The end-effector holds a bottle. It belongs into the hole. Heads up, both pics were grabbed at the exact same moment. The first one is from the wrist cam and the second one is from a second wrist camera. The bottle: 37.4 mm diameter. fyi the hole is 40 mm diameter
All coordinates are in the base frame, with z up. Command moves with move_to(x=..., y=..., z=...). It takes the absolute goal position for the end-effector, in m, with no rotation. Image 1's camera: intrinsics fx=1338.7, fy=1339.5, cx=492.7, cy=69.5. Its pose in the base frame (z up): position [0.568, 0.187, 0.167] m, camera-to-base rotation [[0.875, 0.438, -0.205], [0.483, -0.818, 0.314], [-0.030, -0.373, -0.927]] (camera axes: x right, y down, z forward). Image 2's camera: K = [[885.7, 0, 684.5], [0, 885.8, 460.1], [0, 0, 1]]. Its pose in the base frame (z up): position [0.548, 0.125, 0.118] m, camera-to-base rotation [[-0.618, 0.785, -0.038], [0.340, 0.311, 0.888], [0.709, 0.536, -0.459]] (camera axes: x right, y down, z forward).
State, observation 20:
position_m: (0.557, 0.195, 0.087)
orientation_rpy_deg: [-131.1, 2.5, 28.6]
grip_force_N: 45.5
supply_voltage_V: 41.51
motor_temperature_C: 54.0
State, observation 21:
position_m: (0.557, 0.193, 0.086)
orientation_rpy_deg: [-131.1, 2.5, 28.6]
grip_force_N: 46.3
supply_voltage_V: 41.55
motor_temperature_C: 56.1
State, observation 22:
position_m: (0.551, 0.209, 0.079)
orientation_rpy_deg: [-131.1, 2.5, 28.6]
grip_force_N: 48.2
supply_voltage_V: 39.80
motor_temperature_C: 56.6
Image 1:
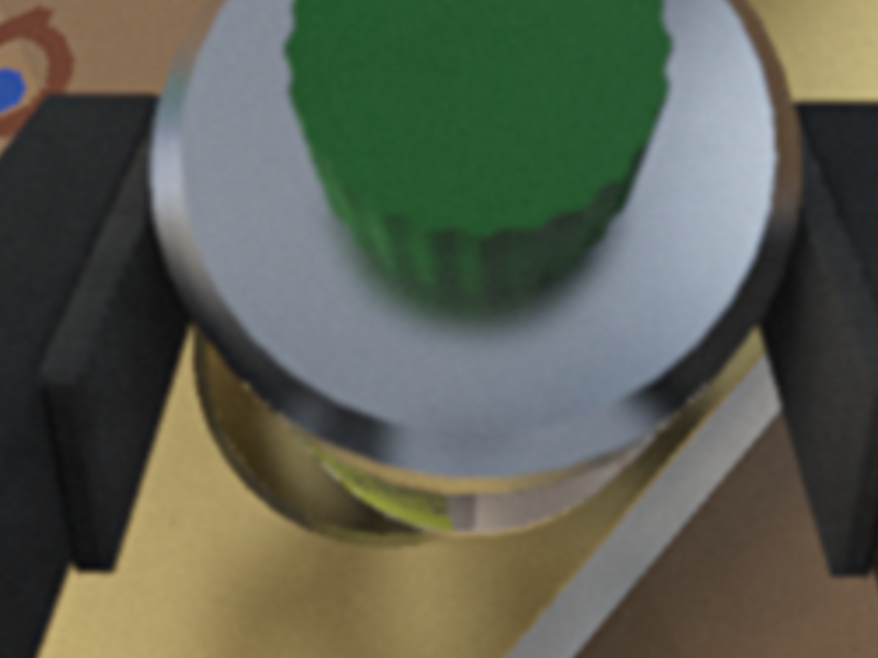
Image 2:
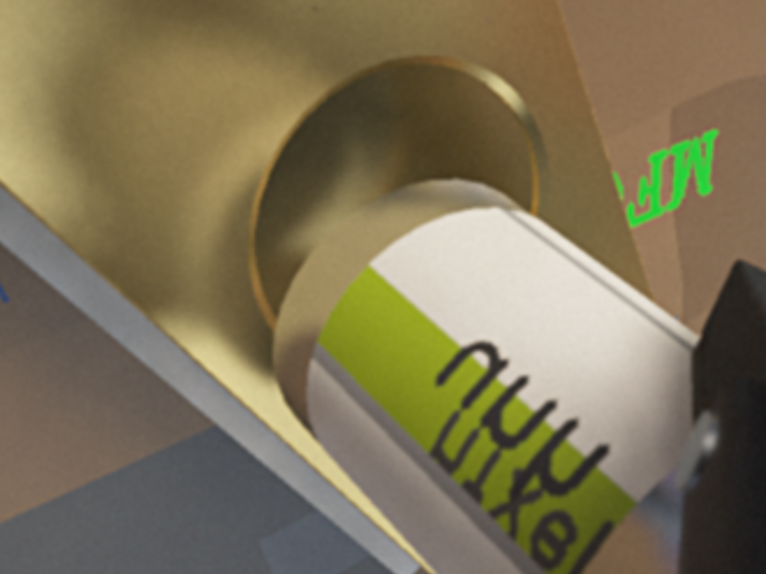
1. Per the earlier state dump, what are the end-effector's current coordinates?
(0.551, 0.209, 0.079)
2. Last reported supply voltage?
39.80 V
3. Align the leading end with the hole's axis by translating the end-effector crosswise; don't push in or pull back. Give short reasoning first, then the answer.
Now at (0.551, 0.209, 0.079)
Move by (-0.009, -0.003, 0.000)
x: 0.551 - 0.009 = 0.542
y: 0.209 - 0.003 = 0.206
z: 0.079 + 0.000 = 0.079
Answer: move_to(x=0.542, y=0.206, z=0.079)
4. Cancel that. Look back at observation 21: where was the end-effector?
(0.557, 0.193, 0.086)
